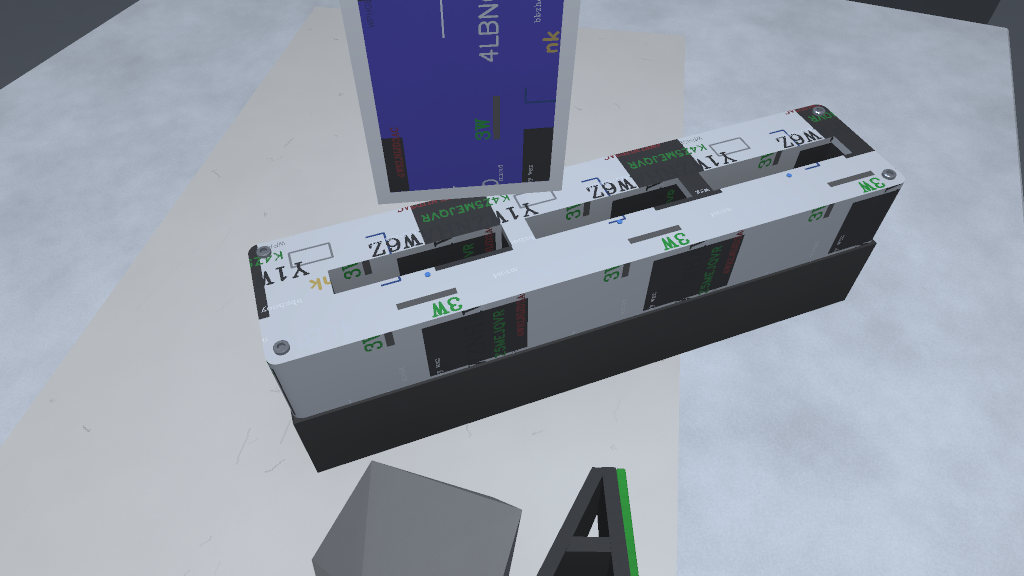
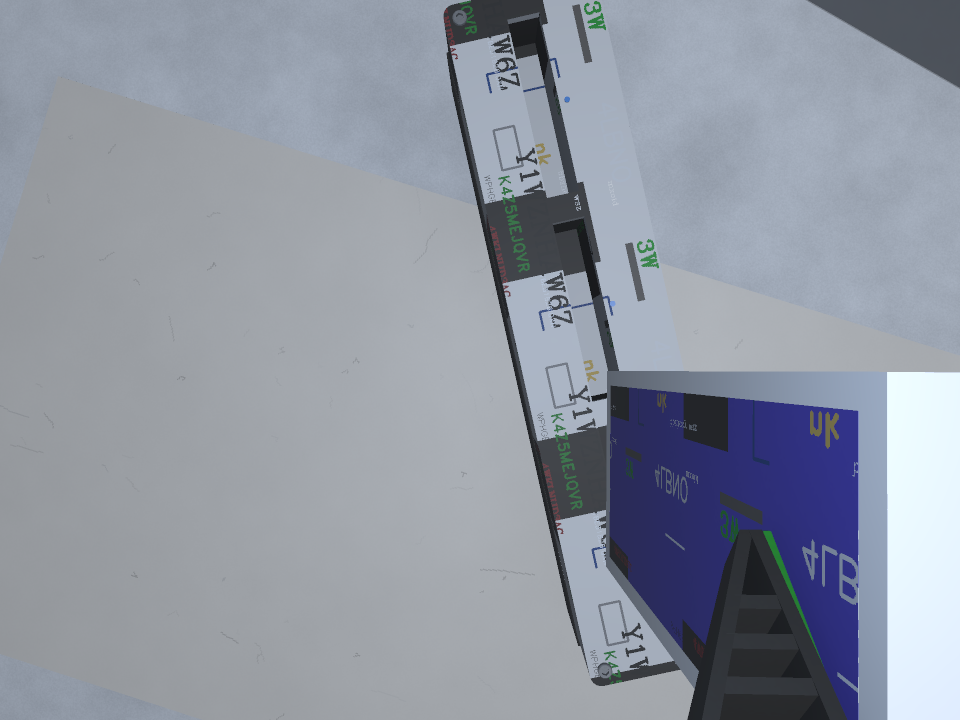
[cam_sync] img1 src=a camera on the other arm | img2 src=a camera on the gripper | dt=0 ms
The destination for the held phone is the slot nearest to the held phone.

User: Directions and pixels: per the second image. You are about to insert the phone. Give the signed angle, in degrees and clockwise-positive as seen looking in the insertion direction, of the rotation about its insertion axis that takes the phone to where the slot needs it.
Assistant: -13.1°

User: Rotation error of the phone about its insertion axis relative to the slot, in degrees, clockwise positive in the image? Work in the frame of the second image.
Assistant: +13.1

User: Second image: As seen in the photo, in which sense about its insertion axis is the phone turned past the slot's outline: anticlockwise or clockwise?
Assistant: clockwise

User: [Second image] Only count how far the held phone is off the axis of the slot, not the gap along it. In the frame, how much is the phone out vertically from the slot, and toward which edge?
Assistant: 19.3 mm, toward the top edge

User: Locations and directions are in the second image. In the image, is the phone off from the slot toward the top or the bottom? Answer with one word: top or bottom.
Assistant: top

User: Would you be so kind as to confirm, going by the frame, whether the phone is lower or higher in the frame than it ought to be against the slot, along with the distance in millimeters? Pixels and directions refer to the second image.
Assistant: Higher, 19.3 mm

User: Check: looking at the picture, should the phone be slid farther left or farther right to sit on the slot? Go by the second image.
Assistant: Farther right

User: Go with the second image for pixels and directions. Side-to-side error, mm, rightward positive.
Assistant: -9.1 mm

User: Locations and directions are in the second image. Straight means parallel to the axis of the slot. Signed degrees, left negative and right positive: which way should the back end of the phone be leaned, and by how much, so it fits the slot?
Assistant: -2.4°

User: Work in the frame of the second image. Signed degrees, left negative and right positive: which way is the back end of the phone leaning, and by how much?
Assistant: +2.4°

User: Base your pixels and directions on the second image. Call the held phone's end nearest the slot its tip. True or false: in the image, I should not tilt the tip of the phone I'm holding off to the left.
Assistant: True
